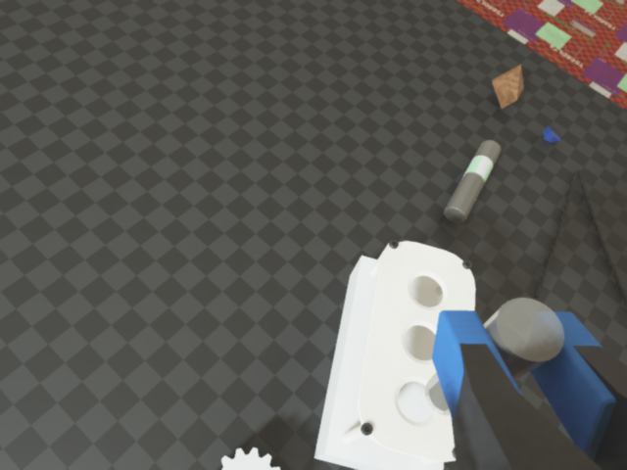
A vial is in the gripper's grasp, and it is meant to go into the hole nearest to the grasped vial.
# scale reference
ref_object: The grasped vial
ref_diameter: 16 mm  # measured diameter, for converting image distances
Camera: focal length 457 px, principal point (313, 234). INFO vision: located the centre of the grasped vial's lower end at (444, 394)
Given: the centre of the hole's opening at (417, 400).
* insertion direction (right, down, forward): [-0.17, 0.49, 0.86]
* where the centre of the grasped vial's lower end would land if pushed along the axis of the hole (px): (421, 404)
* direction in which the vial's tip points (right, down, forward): [-0.01, 0.50, 0.86]
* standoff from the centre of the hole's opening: 24.3 mm
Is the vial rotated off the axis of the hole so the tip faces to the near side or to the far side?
far side
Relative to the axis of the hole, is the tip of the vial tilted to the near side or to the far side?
far side
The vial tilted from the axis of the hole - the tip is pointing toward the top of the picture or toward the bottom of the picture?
down
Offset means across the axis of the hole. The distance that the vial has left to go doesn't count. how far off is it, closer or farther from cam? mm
farther, 1.1 mm
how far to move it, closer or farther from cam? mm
closer, 1.1 mm
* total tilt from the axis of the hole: 9.0°
